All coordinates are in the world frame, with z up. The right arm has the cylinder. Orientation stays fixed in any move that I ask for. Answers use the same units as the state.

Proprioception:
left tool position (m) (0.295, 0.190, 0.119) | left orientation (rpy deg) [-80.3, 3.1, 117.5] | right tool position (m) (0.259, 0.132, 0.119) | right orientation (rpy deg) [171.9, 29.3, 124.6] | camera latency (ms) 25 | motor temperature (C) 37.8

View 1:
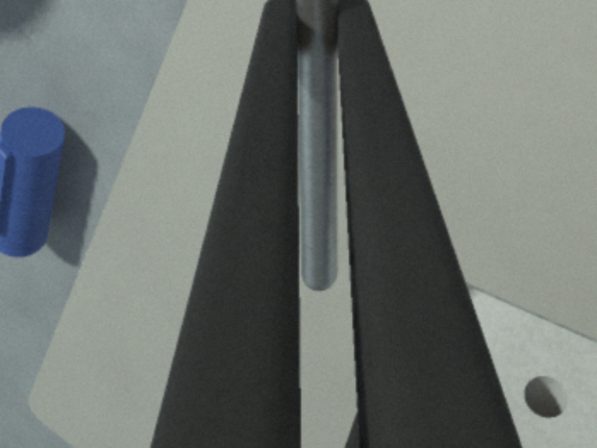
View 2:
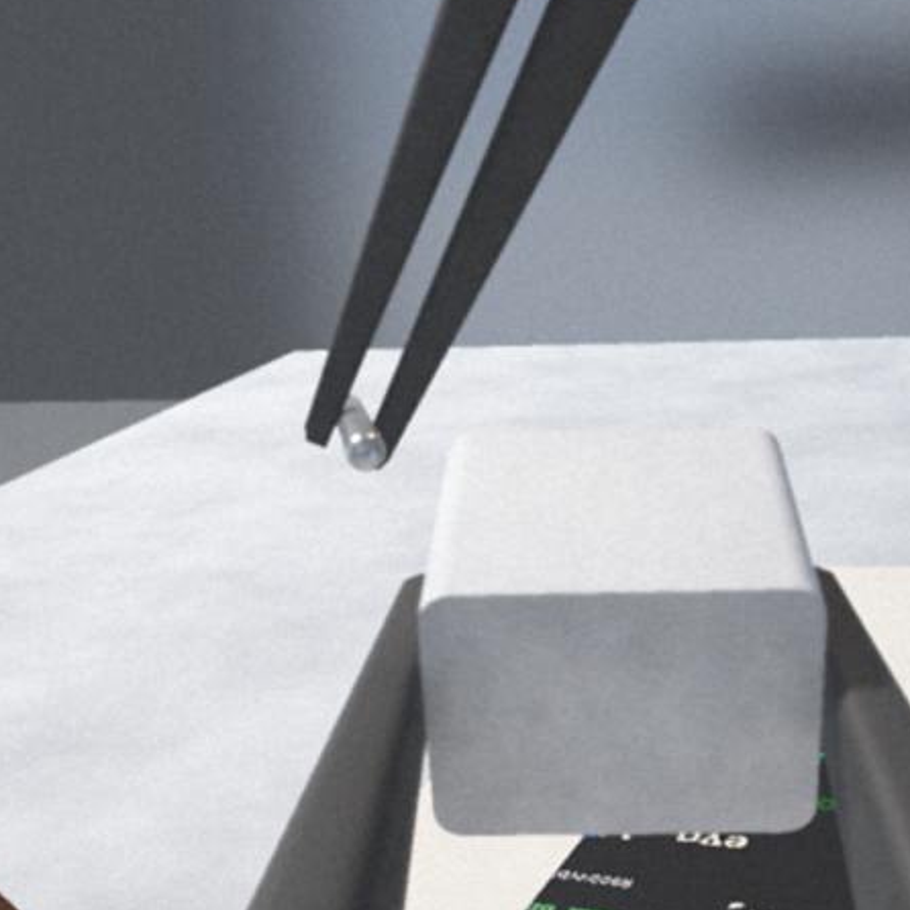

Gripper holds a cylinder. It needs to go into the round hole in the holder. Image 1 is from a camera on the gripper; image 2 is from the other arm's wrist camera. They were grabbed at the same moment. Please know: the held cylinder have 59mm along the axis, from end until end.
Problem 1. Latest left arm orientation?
[-80.3, 3.1, 117.5]

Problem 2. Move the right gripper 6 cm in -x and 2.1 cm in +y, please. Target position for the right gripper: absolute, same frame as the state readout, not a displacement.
(0.199, 0.153, 0.119)
